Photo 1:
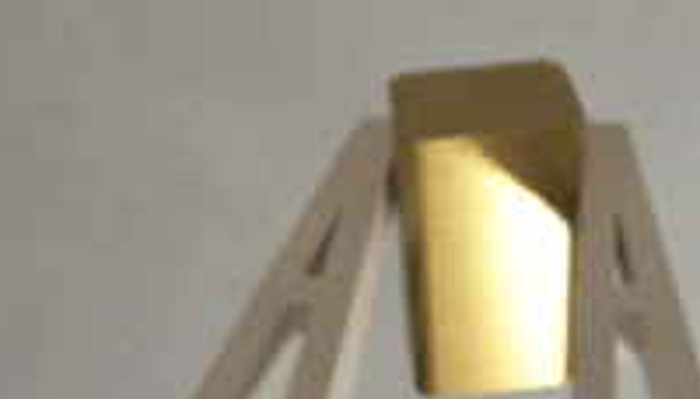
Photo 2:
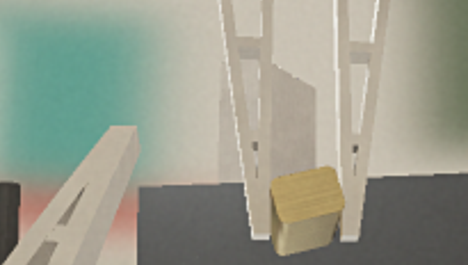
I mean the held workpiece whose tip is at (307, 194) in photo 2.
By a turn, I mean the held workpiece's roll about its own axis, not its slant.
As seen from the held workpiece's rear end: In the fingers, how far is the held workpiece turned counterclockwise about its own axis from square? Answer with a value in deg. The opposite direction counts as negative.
-15
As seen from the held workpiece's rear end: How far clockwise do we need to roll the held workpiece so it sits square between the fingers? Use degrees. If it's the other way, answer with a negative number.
-15
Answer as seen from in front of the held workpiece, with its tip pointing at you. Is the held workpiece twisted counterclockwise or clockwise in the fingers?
counterclockwise
